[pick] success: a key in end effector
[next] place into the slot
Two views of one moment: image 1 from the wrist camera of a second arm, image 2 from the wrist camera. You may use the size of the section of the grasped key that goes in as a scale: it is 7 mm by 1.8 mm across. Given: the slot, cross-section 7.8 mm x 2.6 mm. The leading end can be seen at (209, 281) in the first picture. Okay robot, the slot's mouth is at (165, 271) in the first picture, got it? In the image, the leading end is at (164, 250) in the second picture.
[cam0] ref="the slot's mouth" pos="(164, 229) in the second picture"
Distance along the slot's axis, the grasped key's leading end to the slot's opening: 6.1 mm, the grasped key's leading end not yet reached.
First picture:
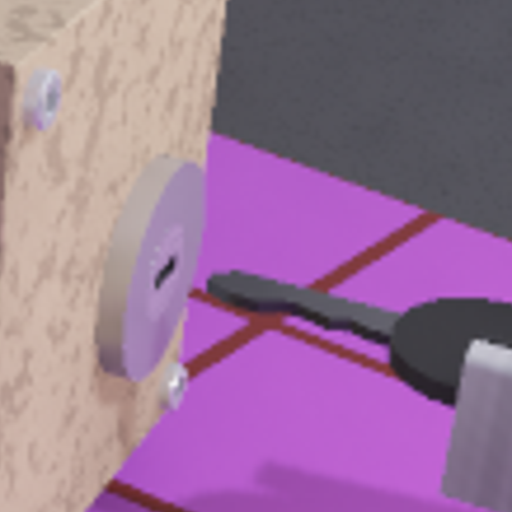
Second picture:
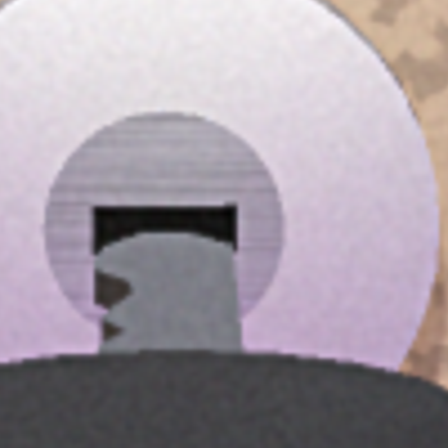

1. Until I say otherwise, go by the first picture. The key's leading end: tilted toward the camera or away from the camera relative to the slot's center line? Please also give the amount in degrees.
0.0°
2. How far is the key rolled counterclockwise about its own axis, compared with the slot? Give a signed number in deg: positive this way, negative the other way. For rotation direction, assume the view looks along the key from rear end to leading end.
0.0
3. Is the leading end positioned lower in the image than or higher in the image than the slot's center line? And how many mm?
0 mm
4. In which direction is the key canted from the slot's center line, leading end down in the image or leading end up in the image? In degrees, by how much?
0.0°
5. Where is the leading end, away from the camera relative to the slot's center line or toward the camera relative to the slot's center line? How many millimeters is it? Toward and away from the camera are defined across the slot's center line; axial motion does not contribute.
0 mm
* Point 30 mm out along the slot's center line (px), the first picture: (385, 330)
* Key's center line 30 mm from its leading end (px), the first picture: (431, 340)
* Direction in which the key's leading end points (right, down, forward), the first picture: [-0.94, -0.27, 0.22]
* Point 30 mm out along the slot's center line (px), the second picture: (166, 380)
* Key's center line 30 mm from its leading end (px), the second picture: (166, 412)
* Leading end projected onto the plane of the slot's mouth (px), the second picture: (163, 223)
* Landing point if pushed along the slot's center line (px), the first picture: (165, 269)
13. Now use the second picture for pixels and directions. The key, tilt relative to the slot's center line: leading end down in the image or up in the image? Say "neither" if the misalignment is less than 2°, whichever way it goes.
neither
